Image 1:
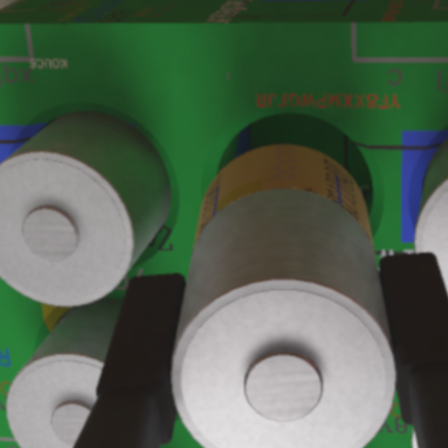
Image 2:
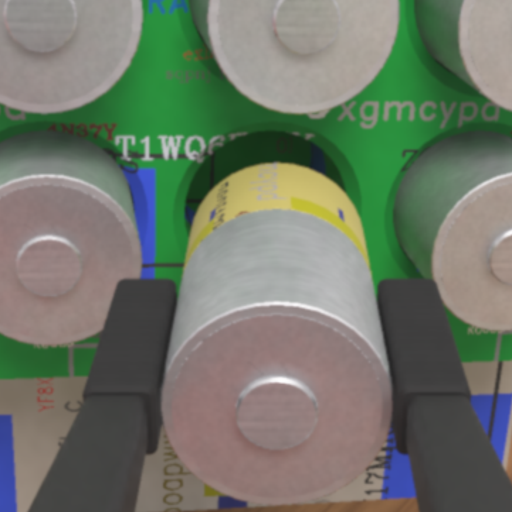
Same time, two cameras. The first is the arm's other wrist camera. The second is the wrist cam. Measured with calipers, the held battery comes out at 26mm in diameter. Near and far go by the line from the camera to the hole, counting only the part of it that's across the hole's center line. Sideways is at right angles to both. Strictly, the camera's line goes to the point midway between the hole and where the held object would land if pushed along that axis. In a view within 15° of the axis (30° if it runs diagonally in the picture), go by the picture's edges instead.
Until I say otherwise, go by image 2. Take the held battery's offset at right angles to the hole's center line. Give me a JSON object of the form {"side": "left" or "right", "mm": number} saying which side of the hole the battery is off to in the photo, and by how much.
{"side": "left", "mm": 1.0}
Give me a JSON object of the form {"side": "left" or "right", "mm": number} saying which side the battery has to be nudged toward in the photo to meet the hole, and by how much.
{"side": "right", "mm": 1.0}
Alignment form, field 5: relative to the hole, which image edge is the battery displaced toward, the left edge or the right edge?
Left edge
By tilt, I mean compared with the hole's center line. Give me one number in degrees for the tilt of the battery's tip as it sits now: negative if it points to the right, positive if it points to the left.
-9.1°
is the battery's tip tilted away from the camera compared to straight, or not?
yes
